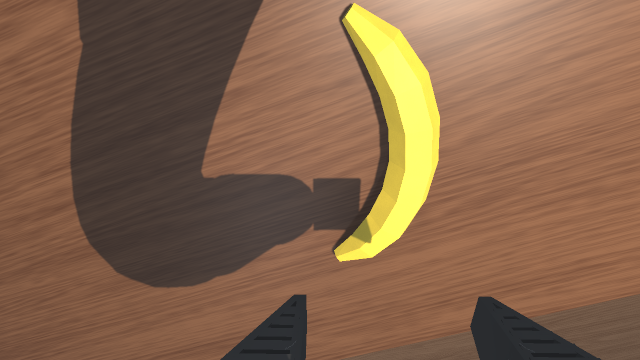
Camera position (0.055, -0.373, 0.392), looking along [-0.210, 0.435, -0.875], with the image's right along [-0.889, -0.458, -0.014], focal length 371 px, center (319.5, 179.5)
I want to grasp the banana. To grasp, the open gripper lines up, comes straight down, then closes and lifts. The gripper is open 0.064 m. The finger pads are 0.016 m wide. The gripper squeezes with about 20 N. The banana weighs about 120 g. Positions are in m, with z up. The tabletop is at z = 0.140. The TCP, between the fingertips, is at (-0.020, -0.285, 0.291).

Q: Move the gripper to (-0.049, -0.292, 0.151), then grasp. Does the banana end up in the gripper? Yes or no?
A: Yes

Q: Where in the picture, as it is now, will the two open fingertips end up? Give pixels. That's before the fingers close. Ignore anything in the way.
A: (356, 164) and (444, 165)
